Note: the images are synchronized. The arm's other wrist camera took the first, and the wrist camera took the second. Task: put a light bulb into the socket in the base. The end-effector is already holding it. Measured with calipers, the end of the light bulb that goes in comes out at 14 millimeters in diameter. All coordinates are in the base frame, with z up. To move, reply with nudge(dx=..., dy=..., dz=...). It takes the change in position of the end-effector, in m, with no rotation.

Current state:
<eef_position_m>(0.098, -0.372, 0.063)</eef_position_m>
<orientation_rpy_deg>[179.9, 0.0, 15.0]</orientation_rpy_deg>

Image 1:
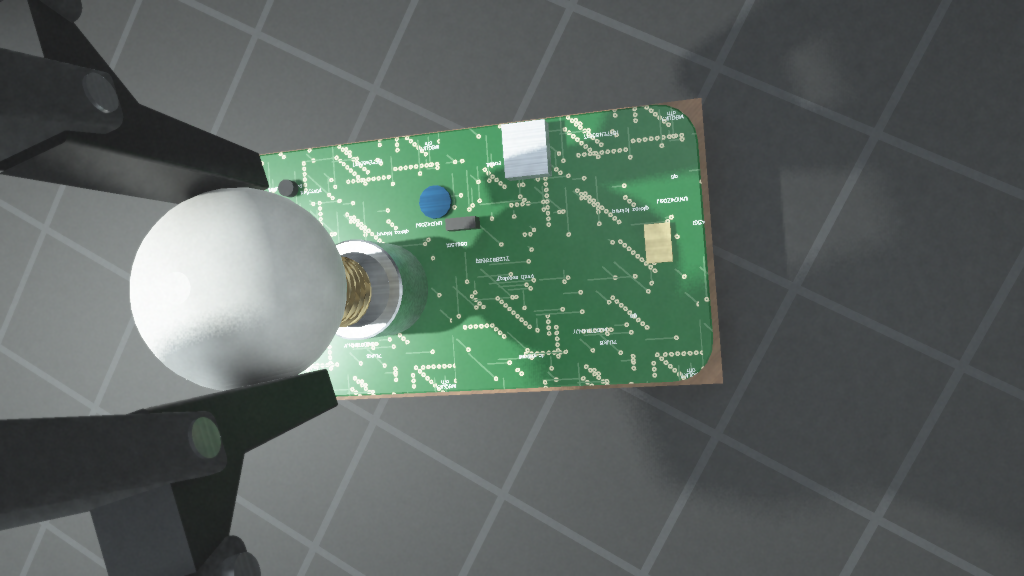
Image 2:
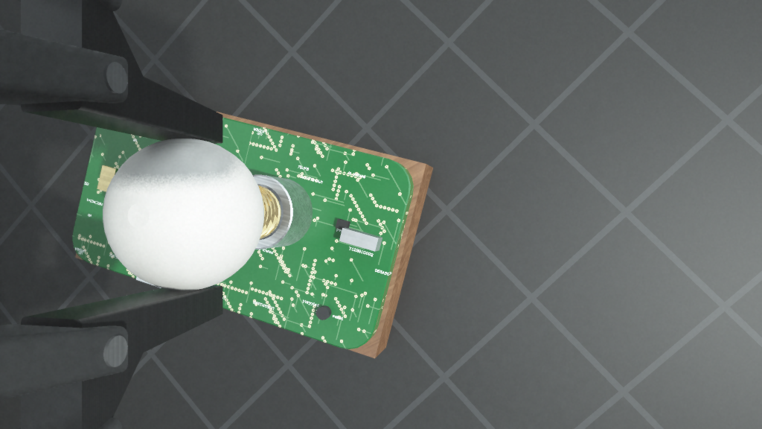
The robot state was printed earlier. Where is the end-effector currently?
(0.098, -0.372, 0.063)

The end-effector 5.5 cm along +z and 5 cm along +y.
nudge(dx=0.000, dy=0.050, dz=0.055)

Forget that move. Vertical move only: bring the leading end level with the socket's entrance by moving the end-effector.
nudge(dx=0.000, dy=0.000, dz=-0.003)
